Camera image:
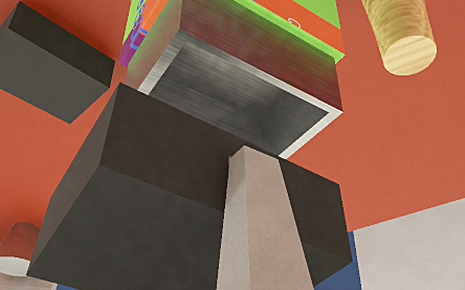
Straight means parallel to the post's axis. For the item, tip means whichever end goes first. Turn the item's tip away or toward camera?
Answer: toward
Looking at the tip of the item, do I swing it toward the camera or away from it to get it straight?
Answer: Toward
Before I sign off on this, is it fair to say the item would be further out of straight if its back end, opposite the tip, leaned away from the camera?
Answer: No
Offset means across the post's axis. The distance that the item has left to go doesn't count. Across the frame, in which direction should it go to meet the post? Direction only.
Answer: right
